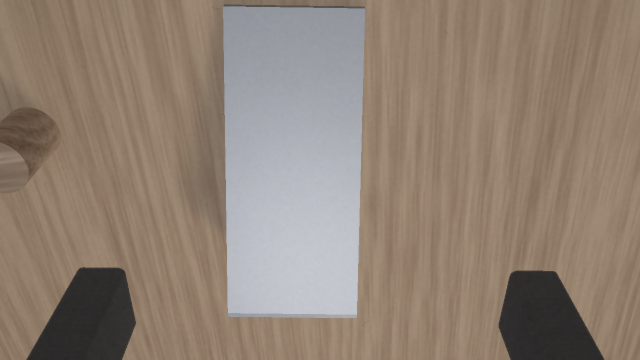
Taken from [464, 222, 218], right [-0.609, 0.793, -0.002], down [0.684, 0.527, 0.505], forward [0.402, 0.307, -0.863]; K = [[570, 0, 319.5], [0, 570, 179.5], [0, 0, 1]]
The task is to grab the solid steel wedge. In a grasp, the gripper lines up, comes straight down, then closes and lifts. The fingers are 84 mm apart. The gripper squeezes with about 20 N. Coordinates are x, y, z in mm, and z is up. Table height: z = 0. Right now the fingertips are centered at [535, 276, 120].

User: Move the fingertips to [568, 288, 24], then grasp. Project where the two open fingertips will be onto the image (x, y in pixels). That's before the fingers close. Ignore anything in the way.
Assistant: [188, 197] and [397, 199]

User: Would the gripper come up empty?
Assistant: No

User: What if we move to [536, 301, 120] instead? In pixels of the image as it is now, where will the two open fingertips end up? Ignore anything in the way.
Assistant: [223, 348] and [573, 350]

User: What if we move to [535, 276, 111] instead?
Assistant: [142, 272] and [493, 274]
